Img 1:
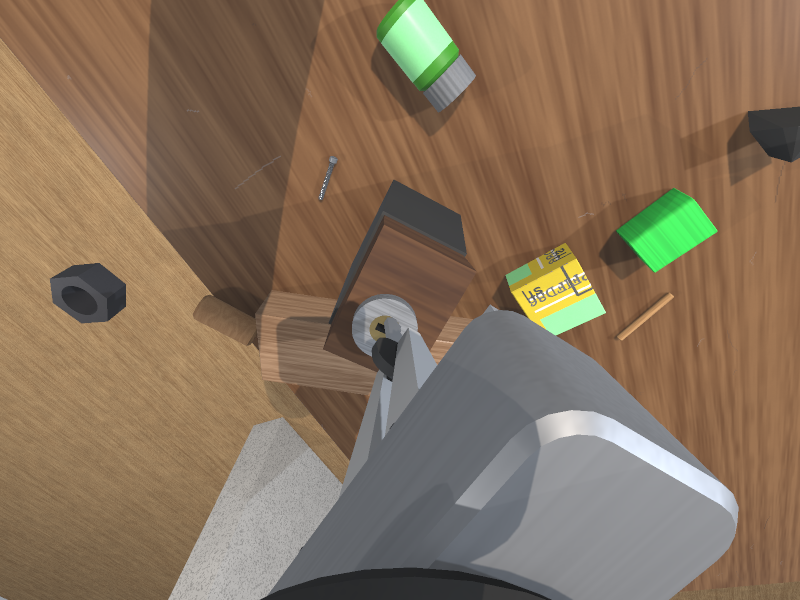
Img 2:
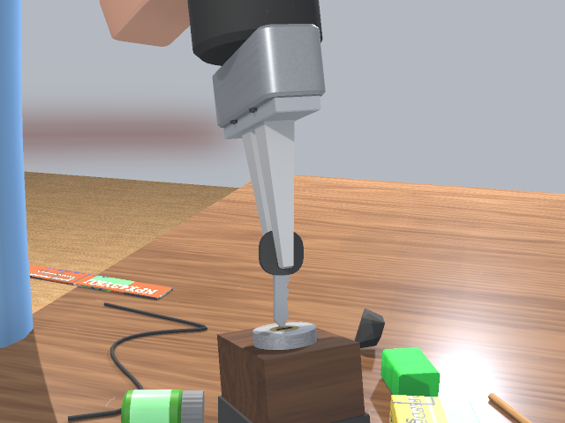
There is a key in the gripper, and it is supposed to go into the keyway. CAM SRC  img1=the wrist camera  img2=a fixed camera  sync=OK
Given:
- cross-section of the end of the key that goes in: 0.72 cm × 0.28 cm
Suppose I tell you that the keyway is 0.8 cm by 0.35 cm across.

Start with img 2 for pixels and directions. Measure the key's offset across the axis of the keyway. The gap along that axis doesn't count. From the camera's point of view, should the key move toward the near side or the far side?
Toward the near side.

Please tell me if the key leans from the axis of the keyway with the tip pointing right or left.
left

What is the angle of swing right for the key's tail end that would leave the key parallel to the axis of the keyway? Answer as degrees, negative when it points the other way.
-4

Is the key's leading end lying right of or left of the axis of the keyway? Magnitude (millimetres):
left, 1 mm

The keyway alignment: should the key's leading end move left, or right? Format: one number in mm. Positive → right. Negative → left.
1
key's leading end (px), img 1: [392, 320]
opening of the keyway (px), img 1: [384, 329]
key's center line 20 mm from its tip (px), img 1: [396, 343]
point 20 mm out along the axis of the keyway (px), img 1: [384, 351]
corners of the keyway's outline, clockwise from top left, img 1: [378, 322], [394, 330], [391, 336], [374, 329]
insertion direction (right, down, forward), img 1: [-0.04, -0.34, 0.94]
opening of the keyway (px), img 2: [284, 328]
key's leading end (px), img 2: [281, 326]
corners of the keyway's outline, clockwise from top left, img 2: [274, 329], [290, 326], [294, 327], [277, 330]
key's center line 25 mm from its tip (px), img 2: [281, 271]
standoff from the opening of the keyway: 0 mm
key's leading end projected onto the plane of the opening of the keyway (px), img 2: [281, 326]
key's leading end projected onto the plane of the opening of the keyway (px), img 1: [392, 320]
